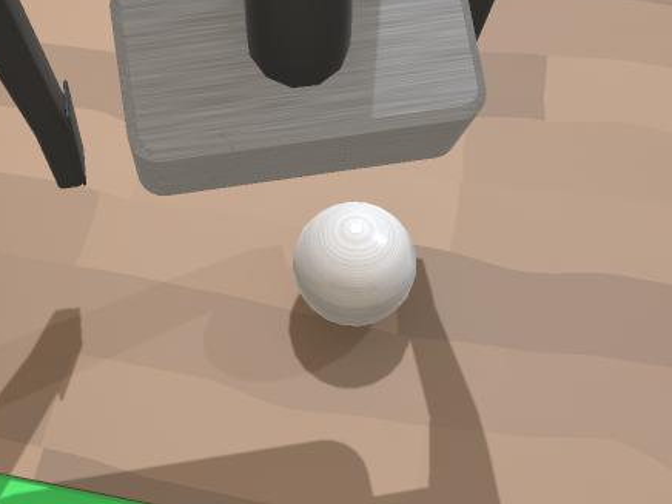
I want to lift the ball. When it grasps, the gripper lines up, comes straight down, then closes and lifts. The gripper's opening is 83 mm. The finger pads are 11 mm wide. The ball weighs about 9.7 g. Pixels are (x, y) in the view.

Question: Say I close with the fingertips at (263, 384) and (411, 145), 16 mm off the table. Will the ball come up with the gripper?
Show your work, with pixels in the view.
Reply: Way in: clear.
The fingers overlap it by 15 mm from their tips.
Width at the pads: 31 mm
Once gripped, the pads press on it about 5° from head-on.
Weight: about 9.7 g
Center of mass: (354, 263), 4 mm horizontally from the middle of where it's gripped
The pads can hold that.
Answer: Yes.
